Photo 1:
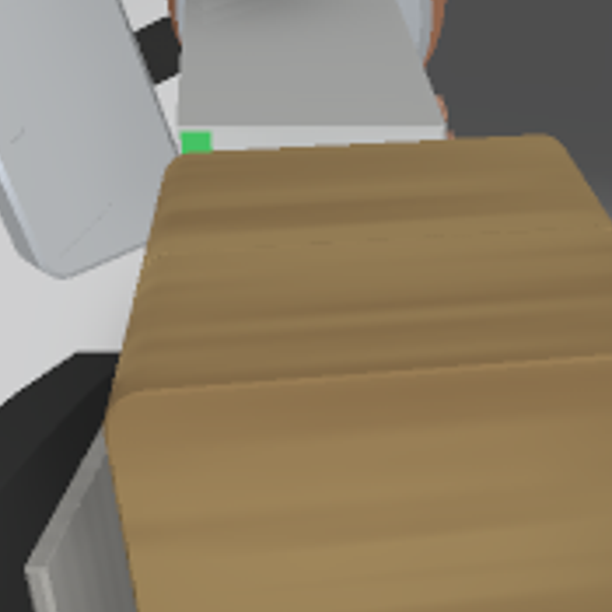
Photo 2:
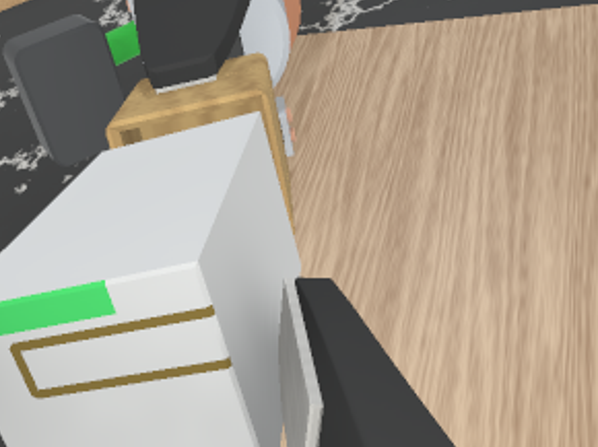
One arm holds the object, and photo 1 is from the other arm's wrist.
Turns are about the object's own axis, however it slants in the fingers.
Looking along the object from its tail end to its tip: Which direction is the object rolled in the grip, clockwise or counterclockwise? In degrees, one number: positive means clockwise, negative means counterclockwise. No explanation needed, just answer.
-18

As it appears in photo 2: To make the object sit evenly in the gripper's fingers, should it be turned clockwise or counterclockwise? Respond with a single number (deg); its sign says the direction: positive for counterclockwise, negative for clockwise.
-18
